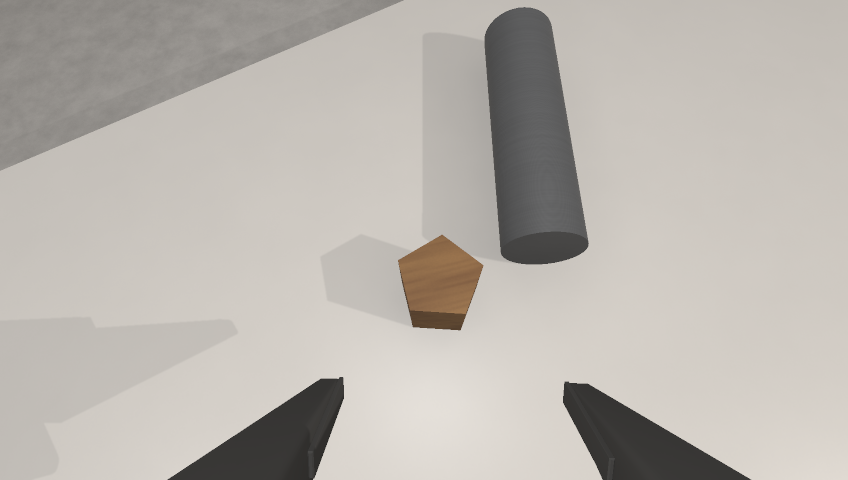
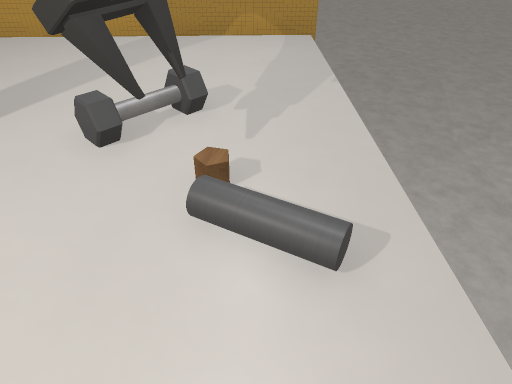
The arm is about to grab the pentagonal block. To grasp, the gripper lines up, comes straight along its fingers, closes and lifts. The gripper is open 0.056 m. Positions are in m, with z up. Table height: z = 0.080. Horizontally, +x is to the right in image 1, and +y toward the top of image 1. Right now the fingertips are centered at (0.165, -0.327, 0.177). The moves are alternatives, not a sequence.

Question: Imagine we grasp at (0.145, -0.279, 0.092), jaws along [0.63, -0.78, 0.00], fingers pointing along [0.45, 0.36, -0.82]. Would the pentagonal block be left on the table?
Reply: Yes.

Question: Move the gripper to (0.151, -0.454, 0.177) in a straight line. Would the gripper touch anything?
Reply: No

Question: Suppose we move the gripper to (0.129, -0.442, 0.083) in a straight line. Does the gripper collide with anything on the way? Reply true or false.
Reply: true
